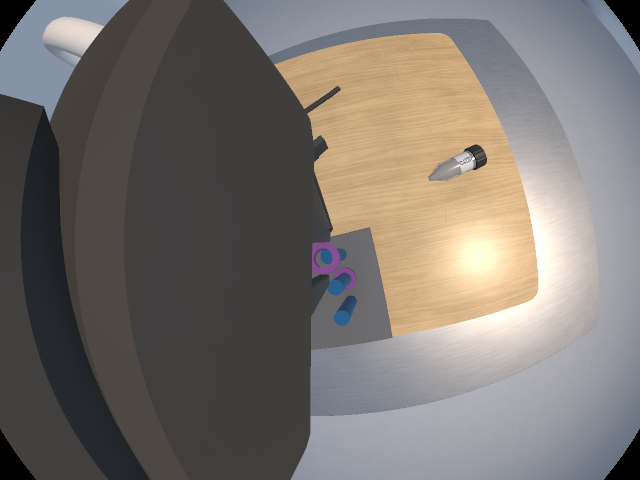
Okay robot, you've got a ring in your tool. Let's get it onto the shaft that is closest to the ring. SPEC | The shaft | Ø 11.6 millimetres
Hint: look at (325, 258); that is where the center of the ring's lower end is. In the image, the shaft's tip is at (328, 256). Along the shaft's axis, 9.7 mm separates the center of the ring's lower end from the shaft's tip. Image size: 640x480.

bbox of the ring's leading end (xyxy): [310, 243, 340, 274]
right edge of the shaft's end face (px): (336, 256)
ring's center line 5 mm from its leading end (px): (323, 258)
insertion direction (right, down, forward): [0.24, 0.04, 0.97]
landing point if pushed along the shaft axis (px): (328, 258)
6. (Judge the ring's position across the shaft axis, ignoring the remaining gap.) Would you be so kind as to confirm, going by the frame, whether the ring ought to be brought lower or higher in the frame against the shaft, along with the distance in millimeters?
Higher, 1.7 mm
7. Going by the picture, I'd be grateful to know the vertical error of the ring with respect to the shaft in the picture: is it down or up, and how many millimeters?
Down, 1.7 mm
